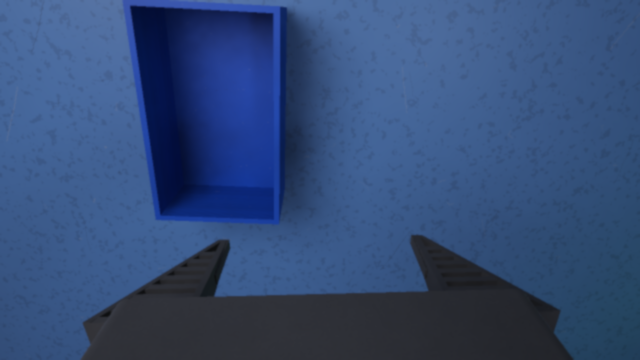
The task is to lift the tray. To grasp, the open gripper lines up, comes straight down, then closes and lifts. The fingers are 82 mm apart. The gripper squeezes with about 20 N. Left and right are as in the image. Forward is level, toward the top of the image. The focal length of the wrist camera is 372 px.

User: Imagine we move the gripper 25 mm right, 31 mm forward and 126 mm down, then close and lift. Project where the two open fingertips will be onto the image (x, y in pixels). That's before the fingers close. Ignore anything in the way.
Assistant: (295, 109) and (407, 106)

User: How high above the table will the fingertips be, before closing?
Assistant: 41 mm

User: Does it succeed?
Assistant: No.

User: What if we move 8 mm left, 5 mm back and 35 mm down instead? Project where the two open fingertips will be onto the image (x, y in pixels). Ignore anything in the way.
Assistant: (230, 215) and (380, 212)

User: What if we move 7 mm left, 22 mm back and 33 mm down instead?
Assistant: (234, 243) and (381, 239)

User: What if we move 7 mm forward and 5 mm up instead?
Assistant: (224, 236) and (414, 231)

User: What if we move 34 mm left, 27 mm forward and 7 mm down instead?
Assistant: (150, 183) and (336, 178)

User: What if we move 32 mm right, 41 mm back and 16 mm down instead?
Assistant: (303, 290) and (455, 287)

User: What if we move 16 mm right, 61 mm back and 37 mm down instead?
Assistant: (278, 292) and (412, 289)

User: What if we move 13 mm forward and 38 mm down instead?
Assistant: (242, 182) and (396, 178)

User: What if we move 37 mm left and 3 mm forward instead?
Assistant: (146, 238) and (328, 234)
